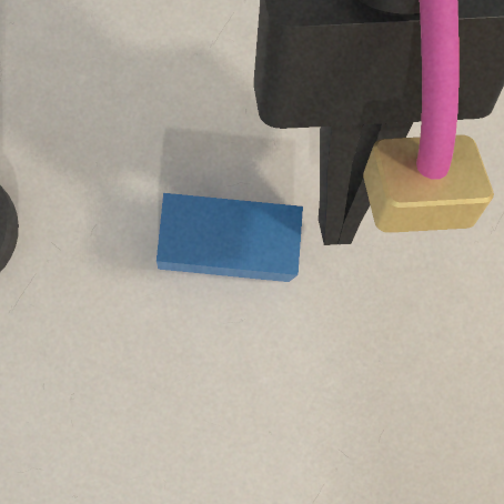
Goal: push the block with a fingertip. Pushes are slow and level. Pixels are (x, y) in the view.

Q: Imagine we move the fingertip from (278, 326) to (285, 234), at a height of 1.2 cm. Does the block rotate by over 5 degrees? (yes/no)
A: yes
